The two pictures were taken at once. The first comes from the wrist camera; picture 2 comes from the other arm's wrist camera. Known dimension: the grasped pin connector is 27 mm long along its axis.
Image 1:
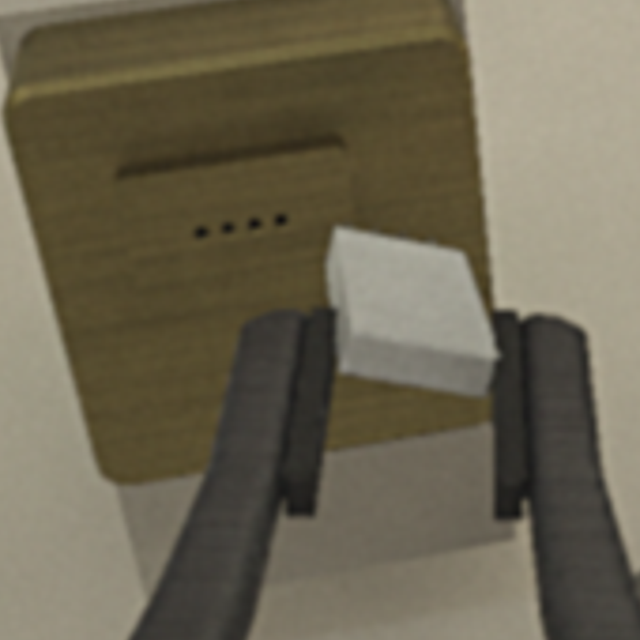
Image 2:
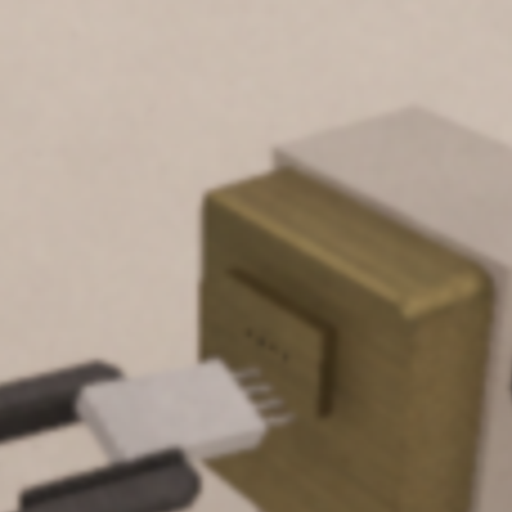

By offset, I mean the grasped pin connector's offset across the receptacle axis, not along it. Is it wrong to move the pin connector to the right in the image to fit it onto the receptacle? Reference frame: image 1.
Yes
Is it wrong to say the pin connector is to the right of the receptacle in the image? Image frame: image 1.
No
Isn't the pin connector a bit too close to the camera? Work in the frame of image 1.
Yes
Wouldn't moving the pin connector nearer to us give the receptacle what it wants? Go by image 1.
No
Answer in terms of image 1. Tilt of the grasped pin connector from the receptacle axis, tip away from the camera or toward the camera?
Away
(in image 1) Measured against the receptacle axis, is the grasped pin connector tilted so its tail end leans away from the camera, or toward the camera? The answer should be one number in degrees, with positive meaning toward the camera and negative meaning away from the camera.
9
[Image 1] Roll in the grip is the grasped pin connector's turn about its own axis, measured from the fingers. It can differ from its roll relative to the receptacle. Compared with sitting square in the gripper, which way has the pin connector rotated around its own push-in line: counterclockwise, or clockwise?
It has rotated clockwise, by 14 degrees.
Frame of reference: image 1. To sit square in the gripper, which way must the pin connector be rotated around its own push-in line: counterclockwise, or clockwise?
It must be rotated counterclockwise, by 14 degrees.
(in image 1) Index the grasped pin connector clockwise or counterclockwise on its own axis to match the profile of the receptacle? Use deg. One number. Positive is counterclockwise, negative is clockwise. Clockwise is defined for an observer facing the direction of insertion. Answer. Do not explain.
21
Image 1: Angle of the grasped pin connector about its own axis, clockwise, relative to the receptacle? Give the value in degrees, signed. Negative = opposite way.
21
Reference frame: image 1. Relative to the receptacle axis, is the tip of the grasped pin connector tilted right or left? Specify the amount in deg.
0°
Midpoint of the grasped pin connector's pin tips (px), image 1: (388,233)
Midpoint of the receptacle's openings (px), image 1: (241,227)
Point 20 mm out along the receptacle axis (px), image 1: (248,348)
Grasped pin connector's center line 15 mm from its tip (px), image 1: (405,301)
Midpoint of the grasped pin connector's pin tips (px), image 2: (274,394)
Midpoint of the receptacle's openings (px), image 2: (266,345)
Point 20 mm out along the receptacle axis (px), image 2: (146,391)
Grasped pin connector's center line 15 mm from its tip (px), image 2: (180,415)
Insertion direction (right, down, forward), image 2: [0.80, -0.25, 0.54]
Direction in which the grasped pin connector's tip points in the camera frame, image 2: [0.79, -0.10, 0.60]
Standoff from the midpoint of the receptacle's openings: 9.8 mm
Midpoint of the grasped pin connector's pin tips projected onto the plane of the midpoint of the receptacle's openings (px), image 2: (332,370)
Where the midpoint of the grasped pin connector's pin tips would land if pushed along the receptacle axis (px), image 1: (377,181)
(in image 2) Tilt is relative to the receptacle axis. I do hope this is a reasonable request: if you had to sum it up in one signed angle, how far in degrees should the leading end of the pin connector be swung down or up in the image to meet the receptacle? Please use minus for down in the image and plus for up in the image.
+7°
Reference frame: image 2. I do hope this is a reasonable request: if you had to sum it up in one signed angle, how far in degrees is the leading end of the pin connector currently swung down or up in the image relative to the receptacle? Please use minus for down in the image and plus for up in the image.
-7°
